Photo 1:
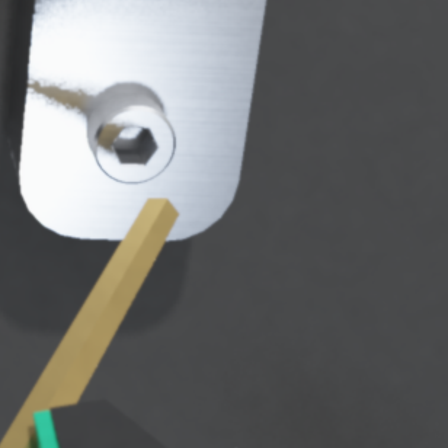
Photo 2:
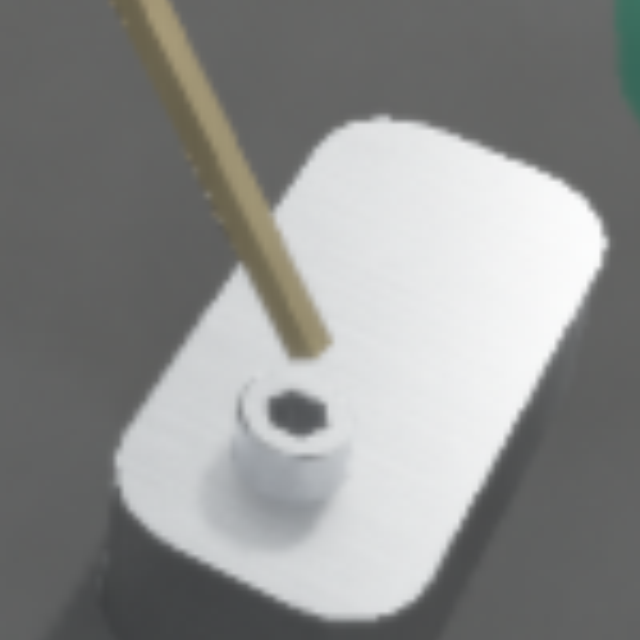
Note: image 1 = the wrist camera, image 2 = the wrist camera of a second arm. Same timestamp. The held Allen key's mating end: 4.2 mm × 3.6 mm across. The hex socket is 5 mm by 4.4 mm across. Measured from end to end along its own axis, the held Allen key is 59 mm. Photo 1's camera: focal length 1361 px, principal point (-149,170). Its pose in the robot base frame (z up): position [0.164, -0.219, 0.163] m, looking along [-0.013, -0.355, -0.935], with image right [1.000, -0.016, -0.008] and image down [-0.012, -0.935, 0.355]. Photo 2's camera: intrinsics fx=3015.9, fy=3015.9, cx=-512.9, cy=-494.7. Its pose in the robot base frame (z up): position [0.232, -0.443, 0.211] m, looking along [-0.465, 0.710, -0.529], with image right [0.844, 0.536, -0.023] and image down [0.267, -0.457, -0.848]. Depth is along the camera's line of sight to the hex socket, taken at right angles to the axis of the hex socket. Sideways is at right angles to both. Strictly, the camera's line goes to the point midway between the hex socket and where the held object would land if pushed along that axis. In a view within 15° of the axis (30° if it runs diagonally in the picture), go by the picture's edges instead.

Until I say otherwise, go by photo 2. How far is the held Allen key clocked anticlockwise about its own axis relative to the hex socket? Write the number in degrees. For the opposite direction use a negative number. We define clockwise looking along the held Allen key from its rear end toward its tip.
13
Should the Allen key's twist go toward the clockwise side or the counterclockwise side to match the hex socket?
clockwise
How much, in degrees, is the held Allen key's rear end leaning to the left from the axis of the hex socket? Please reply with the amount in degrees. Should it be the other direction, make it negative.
27
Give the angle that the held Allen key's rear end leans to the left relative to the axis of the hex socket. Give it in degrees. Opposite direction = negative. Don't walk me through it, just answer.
27
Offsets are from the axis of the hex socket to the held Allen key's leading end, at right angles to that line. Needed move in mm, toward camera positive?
-3.4 mm
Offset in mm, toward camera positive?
3.4 mm
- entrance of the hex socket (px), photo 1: (135,146)
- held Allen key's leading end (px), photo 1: (160,212)
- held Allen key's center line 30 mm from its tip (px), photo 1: (70,369)
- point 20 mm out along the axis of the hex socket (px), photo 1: (173,216)
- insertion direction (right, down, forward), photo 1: [0.01, -0.35, 0.93]
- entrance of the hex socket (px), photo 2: (296,412)
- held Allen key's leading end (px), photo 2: (308,346)
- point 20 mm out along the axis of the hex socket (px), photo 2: (327,231)
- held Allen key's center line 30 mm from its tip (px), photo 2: (164,51)
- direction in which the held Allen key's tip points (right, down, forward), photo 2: [0.45, 0.82, 0.35]
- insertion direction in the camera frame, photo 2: [0.02, 0.85, 0.53]
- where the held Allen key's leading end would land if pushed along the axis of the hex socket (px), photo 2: (291,444)
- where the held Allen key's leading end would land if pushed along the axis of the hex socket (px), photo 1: (140,174)
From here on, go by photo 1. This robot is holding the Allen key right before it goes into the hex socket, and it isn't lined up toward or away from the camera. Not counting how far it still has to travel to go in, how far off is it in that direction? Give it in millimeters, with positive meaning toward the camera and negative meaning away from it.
-3.3 mm
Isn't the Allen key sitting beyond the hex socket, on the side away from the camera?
Yes
